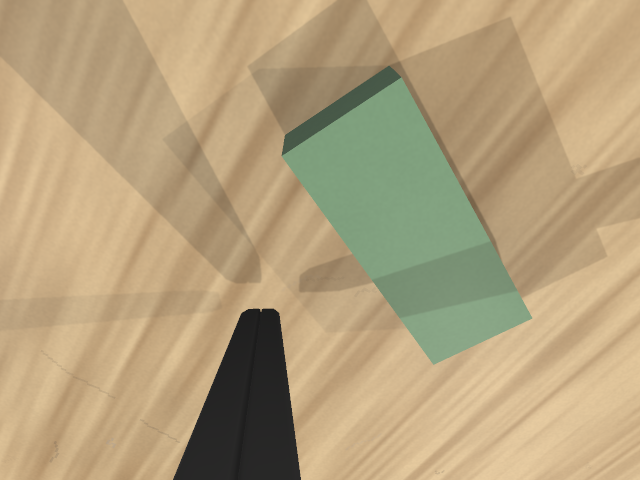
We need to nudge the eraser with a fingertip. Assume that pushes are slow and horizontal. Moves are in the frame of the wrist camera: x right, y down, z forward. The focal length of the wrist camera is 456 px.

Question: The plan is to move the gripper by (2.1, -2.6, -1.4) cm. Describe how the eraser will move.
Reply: It slides, and turns clockwise by about 30° (seen from above).
